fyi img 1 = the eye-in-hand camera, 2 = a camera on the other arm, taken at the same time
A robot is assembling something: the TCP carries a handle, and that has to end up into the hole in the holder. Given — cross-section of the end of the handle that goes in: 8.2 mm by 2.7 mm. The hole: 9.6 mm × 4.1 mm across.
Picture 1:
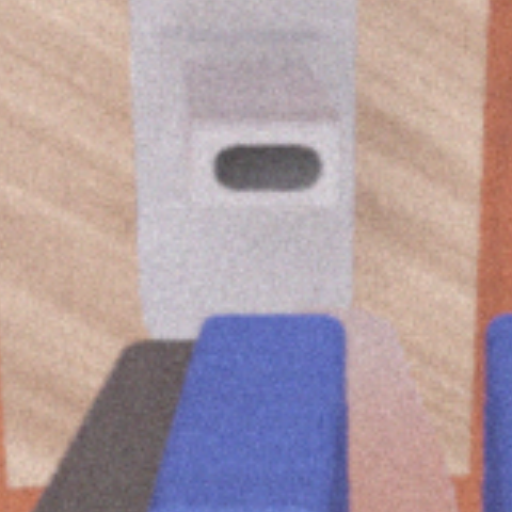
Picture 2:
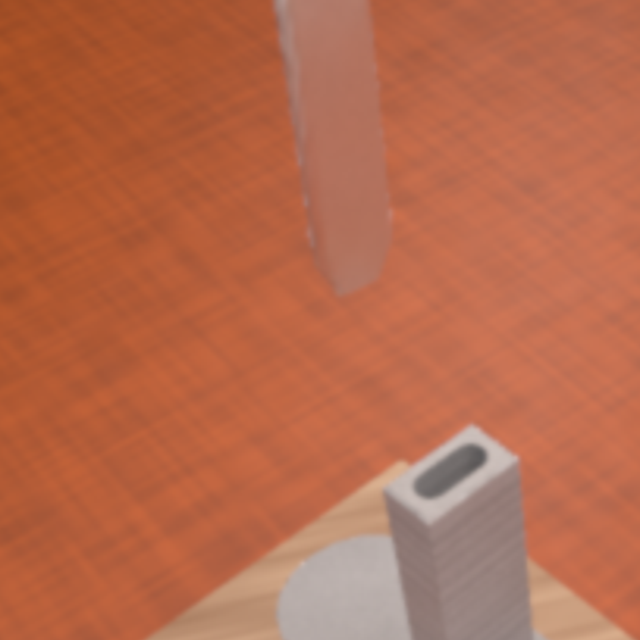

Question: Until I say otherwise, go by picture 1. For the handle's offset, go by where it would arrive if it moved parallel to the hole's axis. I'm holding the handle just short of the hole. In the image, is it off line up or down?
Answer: down
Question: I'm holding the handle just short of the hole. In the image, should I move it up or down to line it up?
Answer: up
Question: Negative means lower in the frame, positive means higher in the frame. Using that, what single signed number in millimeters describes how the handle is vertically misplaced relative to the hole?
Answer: -6.3 mm
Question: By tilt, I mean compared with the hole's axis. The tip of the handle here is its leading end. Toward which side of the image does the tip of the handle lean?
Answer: Right
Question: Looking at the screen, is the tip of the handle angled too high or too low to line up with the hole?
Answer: Too low
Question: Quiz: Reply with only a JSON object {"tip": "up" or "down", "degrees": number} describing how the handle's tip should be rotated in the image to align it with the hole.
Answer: {"tip": "up", "degrees": 2}
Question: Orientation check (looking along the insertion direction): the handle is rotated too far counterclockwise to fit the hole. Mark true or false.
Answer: False
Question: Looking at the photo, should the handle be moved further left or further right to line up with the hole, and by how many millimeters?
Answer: Further left, 3.2 mm
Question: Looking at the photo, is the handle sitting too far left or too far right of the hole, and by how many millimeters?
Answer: Too far right, 3.2 mm
